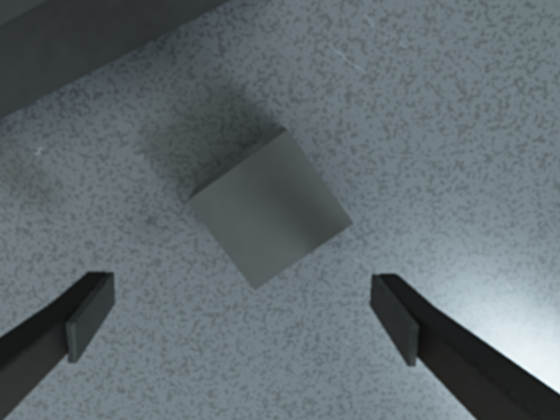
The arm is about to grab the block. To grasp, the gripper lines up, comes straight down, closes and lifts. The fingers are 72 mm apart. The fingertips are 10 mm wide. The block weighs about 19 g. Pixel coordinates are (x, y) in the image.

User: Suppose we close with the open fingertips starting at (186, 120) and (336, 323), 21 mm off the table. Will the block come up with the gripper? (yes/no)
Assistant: no
